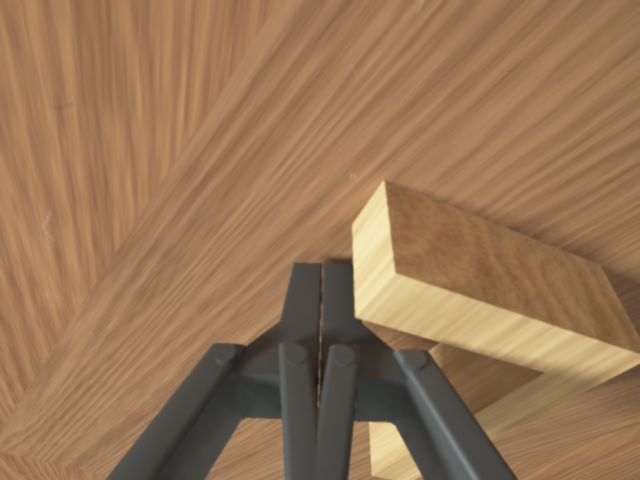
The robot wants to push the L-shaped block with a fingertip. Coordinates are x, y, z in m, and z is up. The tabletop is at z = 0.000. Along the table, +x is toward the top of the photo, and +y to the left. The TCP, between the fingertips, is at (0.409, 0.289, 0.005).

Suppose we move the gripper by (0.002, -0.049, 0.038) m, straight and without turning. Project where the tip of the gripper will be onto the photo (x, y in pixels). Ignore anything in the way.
(545, 430)

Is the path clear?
No
